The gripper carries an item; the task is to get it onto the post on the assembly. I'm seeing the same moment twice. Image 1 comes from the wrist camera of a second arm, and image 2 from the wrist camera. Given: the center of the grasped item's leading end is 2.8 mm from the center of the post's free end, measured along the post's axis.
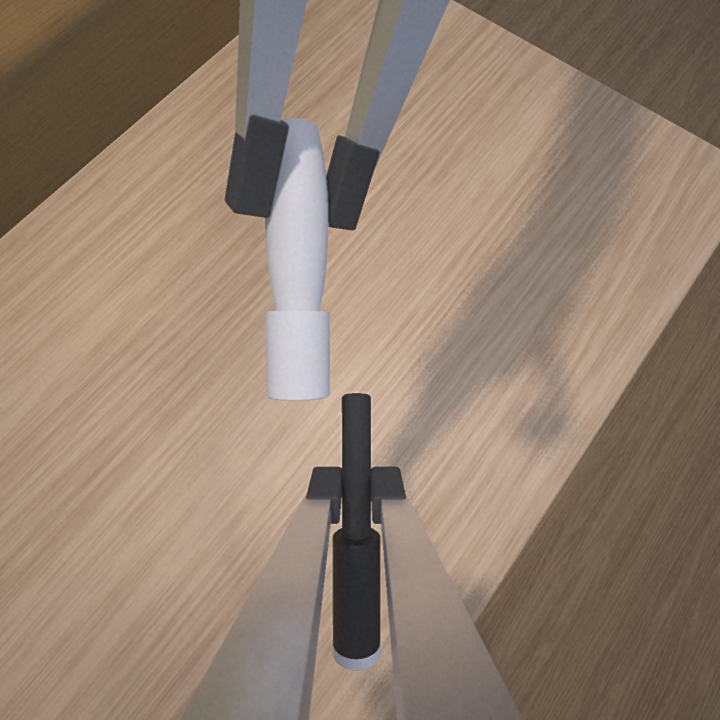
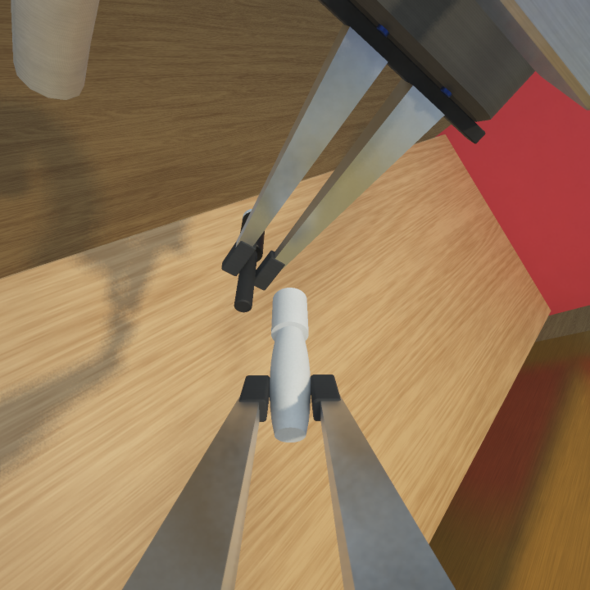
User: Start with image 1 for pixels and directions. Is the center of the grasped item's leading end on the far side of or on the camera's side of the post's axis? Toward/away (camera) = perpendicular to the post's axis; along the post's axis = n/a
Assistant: camera's side

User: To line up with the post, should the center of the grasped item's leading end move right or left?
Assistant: right

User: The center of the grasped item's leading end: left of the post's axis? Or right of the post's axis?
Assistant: left
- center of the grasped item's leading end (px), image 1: [298, 395]
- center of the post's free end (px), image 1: [356, 394]
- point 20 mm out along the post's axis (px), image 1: [356, 330]
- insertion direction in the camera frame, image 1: [0.00, 1.00, 0.08]
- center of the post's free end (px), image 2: [242, 307]
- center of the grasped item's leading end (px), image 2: [289, 299]
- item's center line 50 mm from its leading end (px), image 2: [290, 389]
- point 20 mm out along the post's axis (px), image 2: [239, 337]
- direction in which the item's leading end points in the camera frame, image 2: [-0.01, -0.68, 0.73]
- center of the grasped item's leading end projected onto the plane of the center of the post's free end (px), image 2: [289, 296]
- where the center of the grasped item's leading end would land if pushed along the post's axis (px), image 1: [298, 406]

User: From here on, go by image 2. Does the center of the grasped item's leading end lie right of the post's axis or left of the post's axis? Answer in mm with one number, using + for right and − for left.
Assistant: +22.8
